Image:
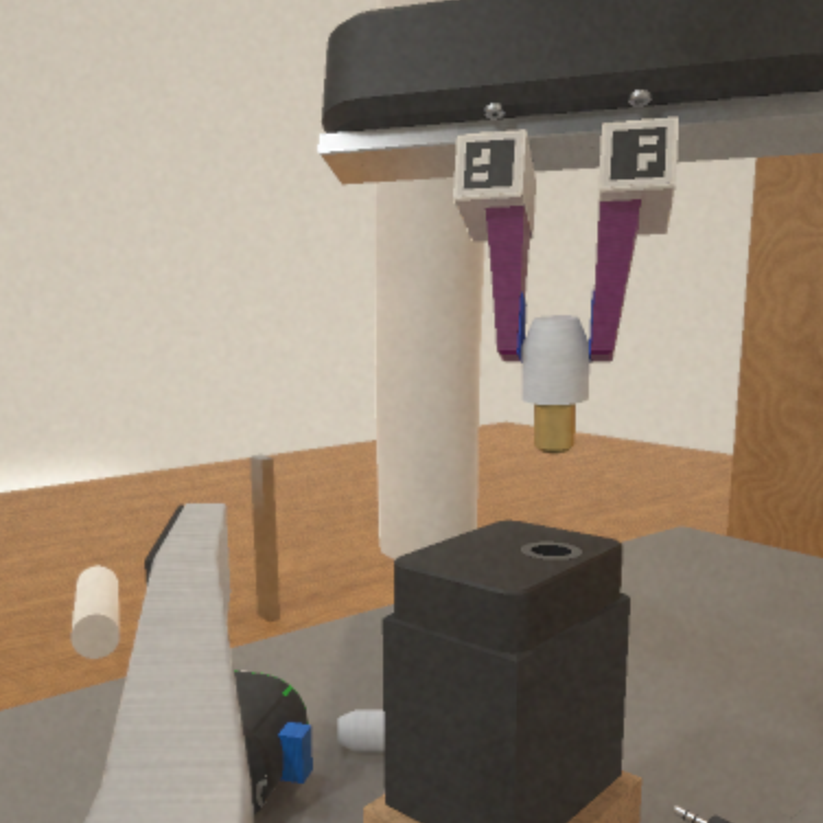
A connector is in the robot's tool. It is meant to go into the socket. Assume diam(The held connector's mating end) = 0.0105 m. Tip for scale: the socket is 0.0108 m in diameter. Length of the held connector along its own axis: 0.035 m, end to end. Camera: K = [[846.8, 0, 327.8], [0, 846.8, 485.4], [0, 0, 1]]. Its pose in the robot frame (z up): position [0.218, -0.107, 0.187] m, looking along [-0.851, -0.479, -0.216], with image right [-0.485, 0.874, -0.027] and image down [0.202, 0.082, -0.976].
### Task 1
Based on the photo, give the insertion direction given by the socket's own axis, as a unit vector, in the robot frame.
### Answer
[0.00, 0.00, -1.00]

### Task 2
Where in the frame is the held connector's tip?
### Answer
[554, 450]

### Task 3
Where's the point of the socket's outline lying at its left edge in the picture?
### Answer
[530, 549]

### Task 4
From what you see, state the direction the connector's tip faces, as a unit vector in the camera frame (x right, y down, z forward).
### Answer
[0.07, 0.95, 0.30]

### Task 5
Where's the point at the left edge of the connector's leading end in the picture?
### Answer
[539, 450]

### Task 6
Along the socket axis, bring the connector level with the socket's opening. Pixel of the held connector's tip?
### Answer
[551, 549]

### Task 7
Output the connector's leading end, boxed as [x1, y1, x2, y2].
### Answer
[540, 446, 568, 453]

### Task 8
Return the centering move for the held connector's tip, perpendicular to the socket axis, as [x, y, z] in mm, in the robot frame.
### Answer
[1.4, 0.4, 0.0]

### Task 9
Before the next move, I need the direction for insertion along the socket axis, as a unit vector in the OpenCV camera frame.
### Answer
[0.03, 0.98, 0.22]

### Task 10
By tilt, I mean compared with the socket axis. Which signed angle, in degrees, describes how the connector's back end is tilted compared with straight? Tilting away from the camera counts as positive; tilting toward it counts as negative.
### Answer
-5°

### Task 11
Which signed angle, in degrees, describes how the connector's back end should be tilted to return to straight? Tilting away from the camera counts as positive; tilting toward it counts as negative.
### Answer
+5°

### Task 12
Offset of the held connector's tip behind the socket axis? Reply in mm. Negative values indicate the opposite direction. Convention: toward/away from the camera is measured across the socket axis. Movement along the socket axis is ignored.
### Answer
1

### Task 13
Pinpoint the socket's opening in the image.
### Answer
[551, 550]

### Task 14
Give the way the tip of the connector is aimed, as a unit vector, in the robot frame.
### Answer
[-0.09, -0.01, -1.00]

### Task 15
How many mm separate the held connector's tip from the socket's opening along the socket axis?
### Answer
27 mm
